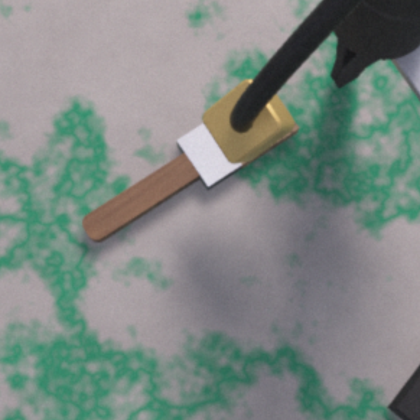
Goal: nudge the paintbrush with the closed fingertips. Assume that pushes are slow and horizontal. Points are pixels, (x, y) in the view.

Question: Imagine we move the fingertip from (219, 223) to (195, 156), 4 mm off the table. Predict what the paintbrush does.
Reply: It slides along with almost no turn.
